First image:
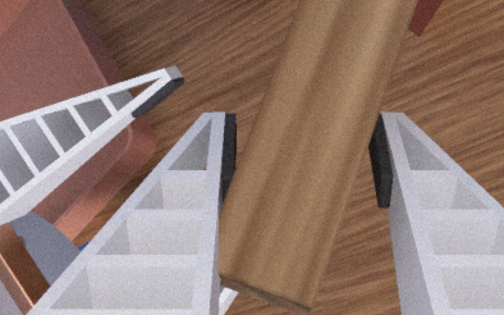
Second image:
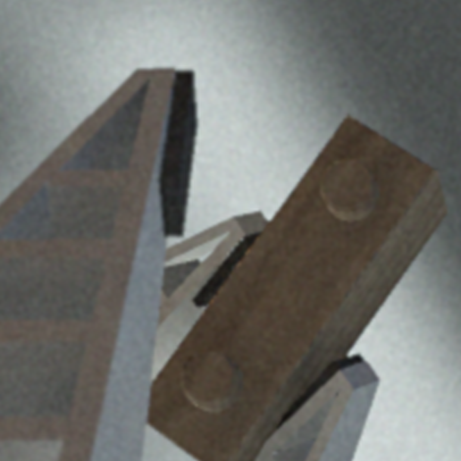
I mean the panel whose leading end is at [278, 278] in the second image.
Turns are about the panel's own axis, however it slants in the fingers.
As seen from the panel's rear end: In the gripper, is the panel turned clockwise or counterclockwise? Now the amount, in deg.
clockwise, 20 deg

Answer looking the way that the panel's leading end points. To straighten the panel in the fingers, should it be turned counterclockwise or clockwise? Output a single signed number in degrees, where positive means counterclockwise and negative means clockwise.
20

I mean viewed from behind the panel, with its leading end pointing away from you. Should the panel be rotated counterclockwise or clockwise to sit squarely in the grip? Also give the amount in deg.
counterclockwise, 20 deg

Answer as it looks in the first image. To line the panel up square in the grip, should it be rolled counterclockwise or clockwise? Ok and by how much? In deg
counterclockwise, 20 deg
